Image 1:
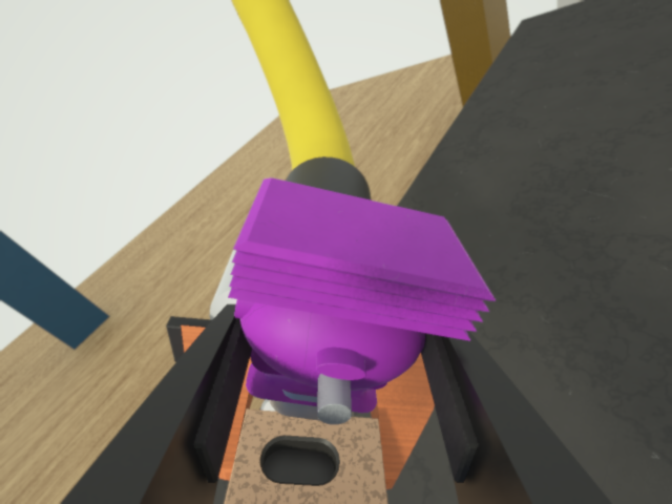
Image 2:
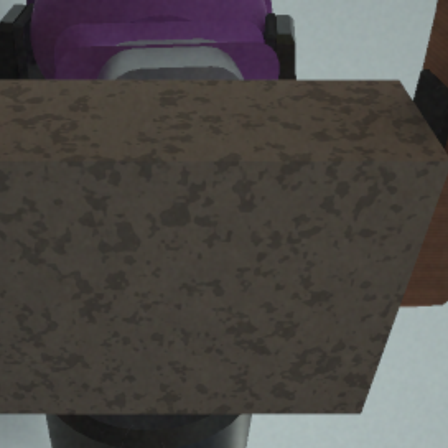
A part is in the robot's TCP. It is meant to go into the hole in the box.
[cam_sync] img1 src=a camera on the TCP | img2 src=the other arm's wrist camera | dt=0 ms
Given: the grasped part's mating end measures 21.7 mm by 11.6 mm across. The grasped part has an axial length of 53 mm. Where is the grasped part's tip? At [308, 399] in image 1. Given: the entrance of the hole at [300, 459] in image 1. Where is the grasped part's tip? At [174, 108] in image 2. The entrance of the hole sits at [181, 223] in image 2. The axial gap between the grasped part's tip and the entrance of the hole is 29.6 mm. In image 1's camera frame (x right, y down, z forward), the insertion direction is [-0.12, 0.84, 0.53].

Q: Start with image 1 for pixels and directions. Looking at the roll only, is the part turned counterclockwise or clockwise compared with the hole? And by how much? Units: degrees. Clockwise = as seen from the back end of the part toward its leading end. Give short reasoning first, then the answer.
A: Across its leading end, its midline runs from [269, 394] to [345, 404]
Matched to the hole, that would run from [269, 393] to [345, 405]
So it's rolled about 1° counterclockwise
Final answer: Counterclockwise, 1°
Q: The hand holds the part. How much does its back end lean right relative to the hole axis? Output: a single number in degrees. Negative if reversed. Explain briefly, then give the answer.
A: Leading end at [308, 399]
50 mm back along its center line: [361, 240]
If it were straight, that would be at [329, 235]
The difference has a component of 32.3 px right
At about 5.29 px/mm, that's 32.3 / 5.29 = 6.1 mm
Its back end leans asin(6.1 / 50) = 7° that way, so its leading end points left
Final answer: 7
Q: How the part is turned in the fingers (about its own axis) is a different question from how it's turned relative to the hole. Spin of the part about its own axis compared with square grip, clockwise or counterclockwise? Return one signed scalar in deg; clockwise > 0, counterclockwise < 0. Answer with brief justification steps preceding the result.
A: Across its leading end, its midline runs from [269, 394] to [345, 404]
Square in the fingers, that would run from [269, 393] to [345, 405]
So it's rolled about 1° counterclockwise
Final answer: -1
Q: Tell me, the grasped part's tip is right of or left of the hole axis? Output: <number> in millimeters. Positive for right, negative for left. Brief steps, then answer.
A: Leading end at [308, 399], hole at [300, 459]
Gap along the axis ≈ 29.6 mm
Pushed straight in, it lands at [300, 459]
Its miss has a component of 0.1 px right
Scale that way ≈ 3.26 px/mm
Offset = 0.1 / 3.26 = 0.0 mm
Final answer: 0.0
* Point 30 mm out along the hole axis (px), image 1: [308, 398]
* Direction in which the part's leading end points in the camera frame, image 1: [-0.24, 0.82, 0.52]
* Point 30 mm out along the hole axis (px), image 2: [175, 107]
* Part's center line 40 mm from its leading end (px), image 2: [143, 14]
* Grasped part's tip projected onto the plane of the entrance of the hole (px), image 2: [181, 223]
